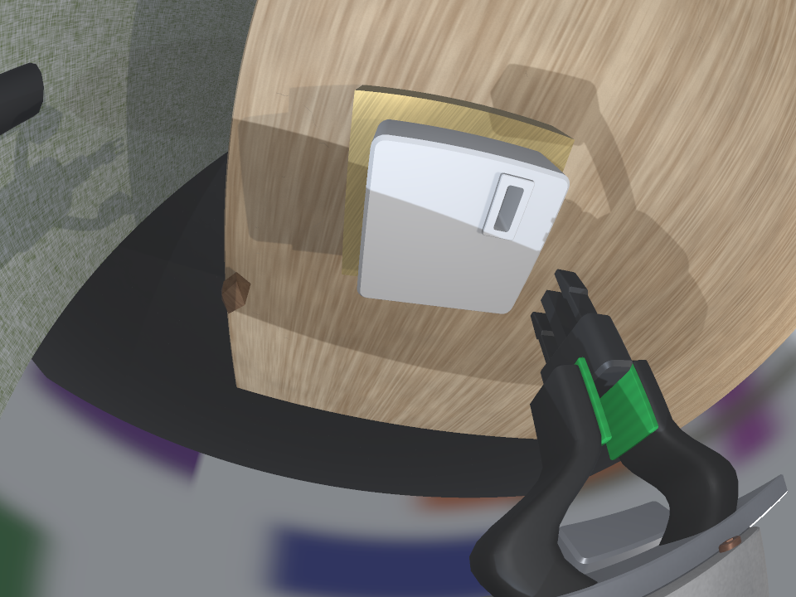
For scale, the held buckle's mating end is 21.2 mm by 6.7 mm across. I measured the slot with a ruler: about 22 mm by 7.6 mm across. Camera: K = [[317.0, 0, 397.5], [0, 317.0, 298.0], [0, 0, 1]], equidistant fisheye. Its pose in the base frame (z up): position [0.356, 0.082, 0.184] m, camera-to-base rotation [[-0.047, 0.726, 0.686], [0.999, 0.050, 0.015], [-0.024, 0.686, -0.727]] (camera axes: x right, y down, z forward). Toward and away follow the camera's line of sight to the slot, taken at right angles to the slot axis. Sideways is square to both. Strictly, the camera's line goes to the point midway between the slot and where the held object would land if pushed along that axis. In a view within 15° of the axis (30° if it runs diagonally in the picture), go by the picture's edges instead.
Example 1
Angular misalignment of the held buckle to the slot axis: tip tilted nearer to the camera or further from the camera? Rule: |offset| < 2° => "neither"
neither
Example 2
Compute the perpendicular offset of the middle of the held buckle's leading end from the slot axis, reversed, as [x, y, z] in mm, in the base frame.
[0.1, -0.1, 0.0]
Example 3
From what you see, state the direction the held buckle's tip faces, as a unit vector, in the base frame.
[0.00, 0.00, -1.00]
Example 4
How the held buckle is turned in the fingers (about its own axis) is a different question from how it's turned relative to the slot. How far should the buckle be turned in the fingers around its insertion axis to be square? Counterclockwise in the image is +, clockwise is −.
7°
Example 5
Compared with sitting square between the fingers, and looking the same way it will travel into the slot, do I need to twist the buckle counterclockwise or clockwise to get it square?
counterclockwise
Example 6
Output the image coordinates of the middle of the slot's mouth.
(508, 209)
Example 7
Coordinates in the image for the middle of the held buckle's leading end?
(552, 295)
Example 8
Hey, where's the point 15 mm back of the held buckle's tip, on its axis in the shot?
(568, 334)
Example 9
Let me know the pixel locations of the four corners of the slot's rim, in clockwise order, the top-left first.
(508, 184), (524, 188), (508, 232), (492, 229)
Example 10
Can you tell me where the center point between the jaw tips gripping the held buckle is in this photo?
(587, 377)
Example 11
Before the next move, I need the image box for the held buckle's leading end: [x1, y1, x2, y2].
[529, 268, 575, 318]
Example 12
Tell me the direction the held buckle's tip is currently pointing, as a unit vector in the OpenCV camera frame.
[0.02, -0.69, 0.72]
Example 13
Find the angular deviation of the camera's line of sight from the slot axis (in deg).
32
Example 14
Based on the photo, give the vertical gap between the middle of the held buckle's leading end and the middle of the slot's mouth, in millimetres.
53.5
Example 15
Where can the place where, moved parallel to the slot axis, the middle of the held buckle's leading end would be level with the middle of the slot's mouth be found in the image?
(508, 209)
